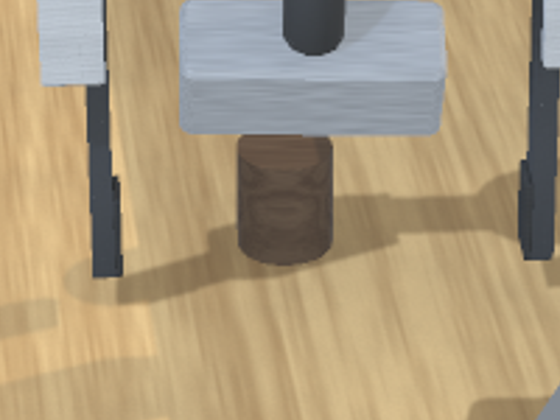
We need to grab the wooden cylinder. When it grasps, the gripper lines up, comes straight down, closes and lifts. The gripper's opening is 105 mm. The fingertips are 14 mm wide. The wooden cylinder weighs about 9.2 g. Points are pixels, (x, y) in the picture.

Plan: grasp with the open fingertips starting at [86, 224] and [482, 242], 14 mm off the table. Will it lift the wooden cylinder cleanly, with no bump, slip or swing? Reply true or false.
false
